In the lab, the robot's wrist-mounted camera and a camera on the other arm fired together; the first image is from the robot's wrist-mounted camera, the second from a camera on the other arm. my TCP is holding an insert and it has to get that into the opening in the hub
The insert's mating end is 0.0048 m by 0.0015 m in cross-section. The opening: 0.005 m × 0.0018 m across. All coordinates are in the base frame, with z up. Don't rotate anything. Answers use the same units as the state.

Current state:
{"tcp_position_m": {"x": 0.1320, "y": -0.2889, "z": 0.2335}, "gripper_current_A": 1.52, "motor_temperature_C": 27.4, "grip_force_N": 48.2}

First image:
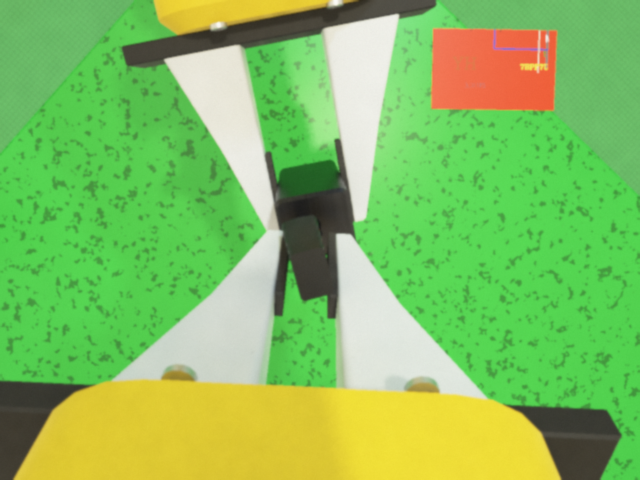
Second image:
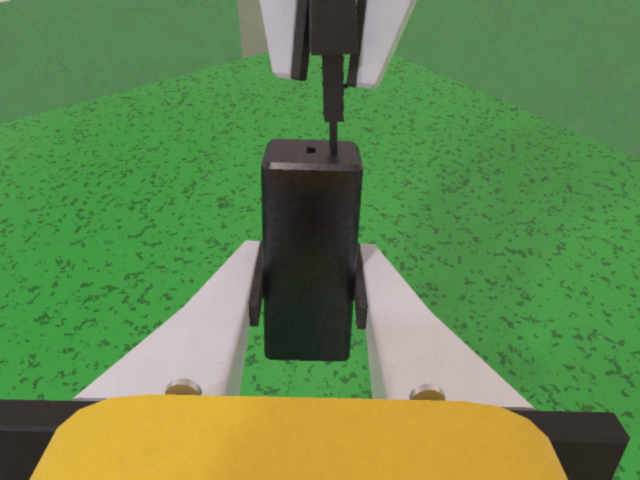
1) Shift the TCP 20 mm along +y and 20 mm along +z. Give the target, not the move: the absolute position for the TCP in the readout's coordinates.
{"x": 0.1320, "y": -0.2689, "z": 0.2535}

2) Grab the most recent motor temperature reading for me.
27.4 C
